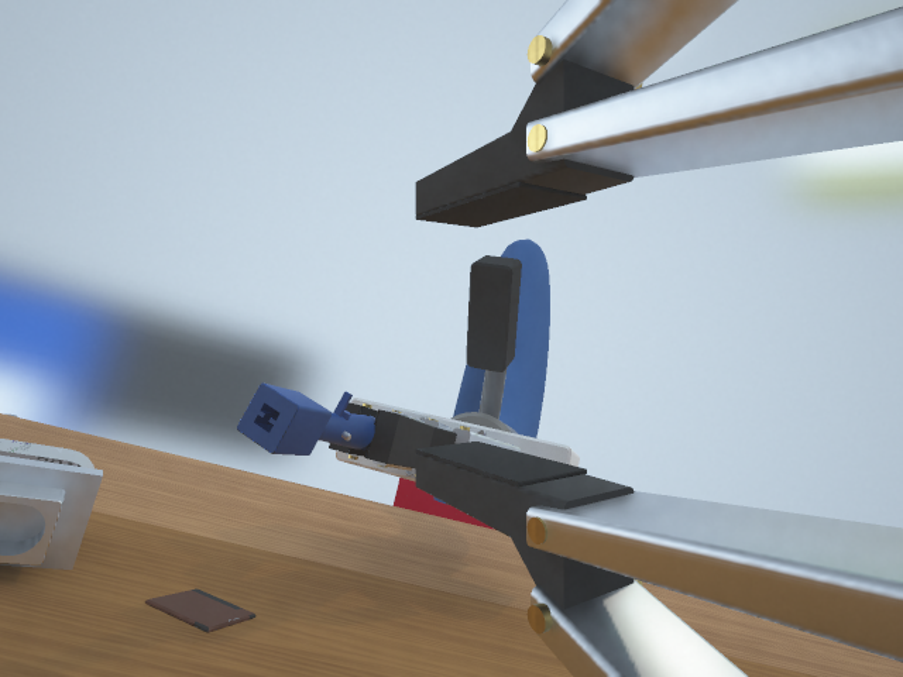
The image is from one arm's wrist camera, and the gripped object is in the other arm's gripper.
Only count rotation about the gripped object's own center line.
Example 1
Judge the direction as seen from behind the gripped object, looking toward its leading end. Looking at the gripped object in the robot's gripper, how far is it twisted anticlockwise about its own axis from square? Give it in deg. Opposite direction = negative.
16
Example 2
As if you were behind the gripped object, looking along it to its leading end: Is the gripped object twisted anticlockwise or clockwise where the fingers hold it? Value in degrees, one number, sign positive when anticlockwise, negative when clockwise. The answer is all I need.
16
